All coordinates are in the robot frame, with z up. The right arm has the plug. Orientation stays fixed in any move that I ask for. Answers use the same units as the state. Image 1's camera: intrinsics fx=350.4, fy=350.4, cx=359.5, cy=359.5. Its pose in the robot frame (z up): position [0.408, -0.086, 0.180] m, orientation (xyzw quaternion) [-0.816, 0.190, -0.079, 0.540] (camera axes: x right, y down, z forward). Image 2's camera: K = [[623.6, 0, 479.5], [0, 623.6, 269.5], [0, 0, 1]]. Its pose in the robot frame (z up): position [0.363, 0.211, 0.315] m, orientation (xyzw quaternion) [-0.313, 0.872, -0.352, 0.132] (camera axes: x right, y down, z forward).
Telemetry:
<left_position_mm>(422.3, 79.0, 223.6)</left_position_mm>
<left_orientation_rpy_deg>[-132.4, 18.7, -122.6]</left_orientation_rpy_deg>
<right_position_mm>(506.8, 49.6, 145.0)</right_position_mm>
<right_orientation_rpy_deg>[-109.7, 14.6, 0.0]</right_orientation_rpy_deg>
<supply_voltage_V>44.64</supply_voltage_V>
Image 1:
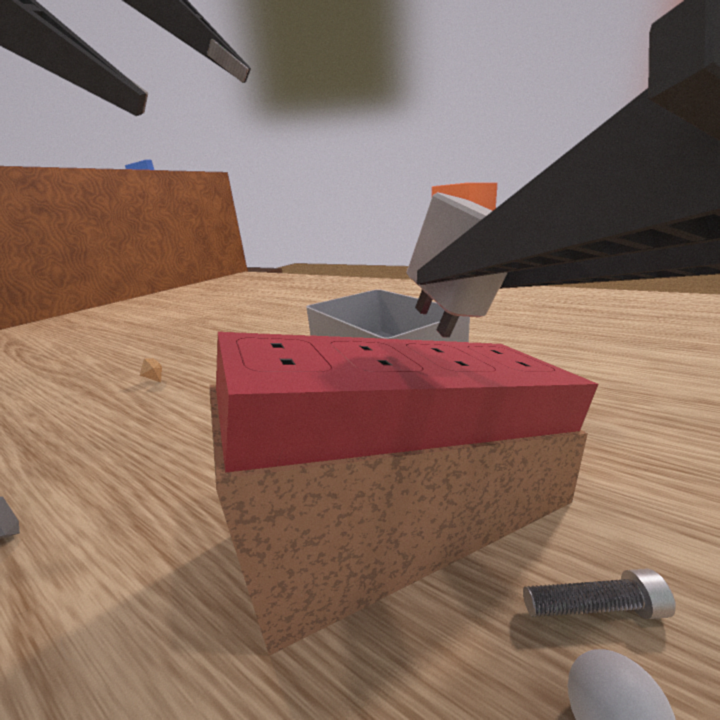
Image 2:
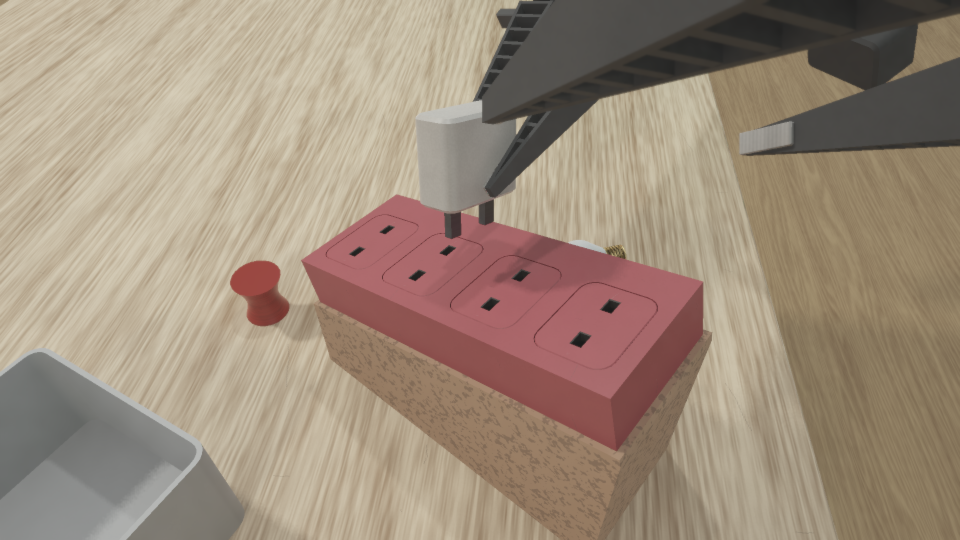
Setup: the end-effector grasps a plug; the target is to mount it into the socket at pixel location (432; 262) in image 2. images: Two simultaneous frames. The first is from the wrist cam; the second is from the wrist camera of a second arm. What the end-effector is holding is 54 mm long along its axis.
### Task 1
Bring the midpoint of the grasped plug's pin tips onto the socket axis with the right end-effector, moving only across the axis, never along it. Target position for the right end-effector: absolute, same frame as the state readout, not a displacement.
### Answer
(529.5, 58.1, 139.1)
